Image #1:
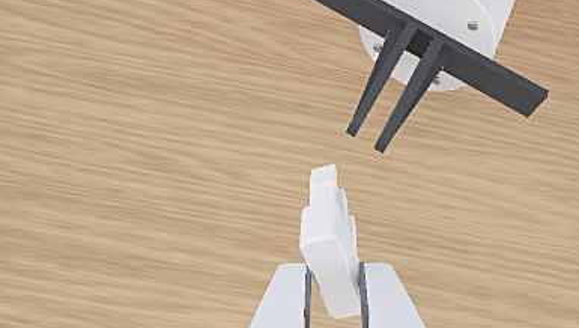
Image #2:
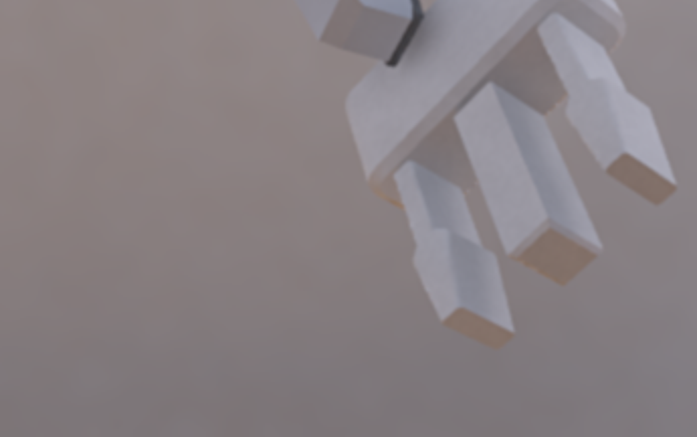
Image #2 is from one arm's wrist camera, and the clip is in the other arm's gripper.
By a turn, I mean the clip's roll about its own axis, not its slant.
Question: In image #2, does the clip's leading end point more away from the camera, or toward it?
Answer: toward

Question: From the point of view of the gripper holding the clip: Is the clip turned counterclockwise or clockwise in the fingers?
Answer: counterclockwise
